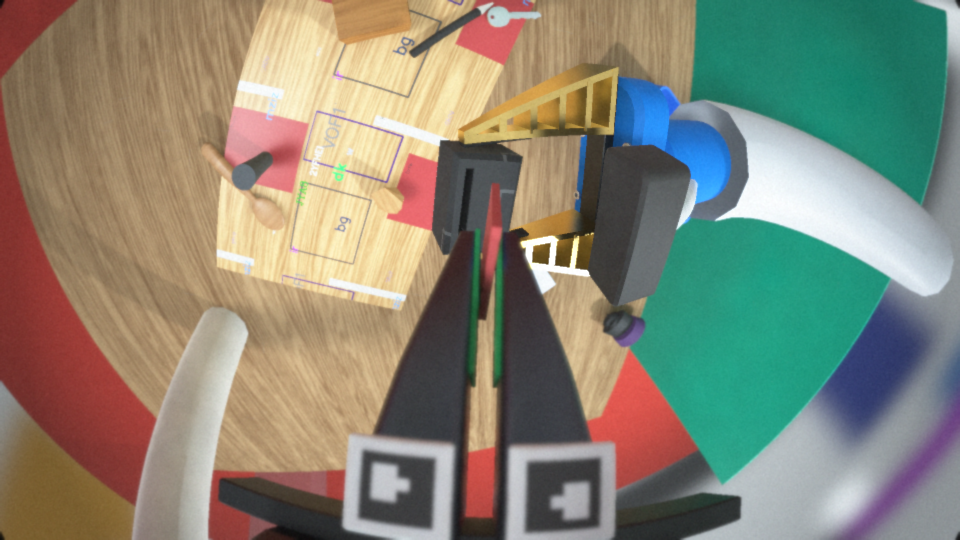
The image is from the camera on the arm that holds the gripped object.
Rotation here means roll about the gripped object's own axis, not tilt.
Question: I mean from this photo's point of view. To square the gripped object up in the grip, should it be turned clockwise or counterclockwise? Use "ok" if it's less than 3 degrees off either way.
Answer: counterclockwise
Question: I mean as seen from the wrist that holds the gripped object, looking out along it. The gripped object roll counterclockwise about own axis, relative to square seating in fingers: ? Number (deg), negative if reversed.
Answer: -6
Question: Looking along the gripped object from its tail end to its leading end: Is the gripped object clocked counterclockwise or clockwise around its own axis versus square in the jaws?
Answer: clockwise
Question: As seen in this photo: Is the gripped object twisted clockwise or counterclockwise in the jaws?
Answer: clockwise
